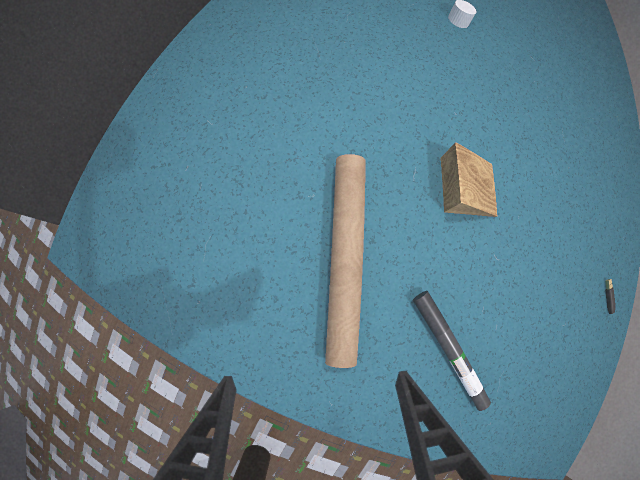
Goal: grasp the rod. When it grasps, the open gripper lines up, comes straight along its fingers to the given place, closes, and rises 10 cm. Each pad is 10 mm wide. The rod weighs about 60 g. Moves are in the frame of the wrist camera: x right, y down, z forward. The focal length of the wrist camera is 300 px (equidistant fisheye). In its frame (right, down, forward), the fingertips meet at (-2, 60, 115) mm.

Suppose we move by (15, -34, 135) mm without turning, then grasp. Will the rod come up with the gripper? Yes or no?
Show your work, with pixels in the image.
Open fingertips: (294, 271) and (376, 269)
Their height above the table: 13 mm
Way in: clear.
The fingers overlap it by 20 mm from their tips.
Width at the pads: 27 mm
Once gripped, the pads press on it about 10° from head-on.
Weight: about 60 g
Center of mass: (347, 259)
The pads can hold that.
Answer: Yes
